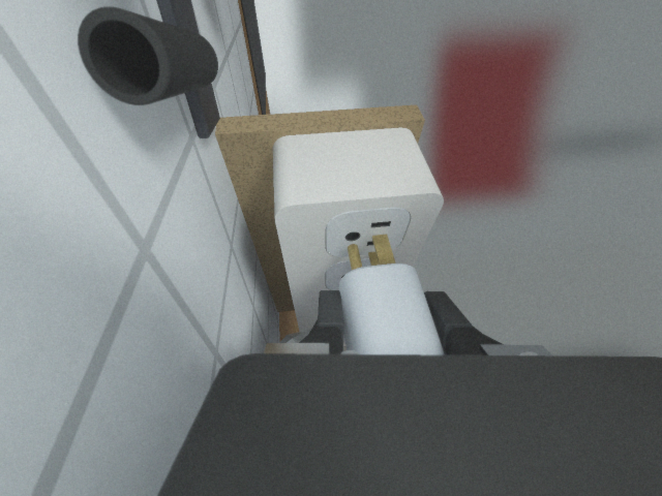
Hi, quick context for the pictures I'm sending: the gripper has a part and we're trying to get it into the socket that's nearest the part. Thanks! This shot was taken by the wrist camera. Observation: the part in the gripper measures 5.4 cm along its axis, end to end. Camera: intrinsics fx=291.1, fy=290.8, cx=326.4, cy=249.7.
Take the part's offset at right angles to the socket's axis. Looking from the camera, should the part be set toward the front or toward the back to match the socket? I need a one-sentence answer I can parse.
It should be set toward the front.
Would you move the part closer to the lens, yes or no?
Yes
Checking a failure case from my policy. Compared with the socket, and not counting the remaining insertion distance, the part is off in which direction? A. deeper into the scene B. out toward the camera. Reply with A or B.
A
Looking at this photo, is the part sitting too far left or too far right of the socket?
It's sitting too far left.
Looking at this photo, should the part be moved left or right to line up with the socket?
It should be moved right.
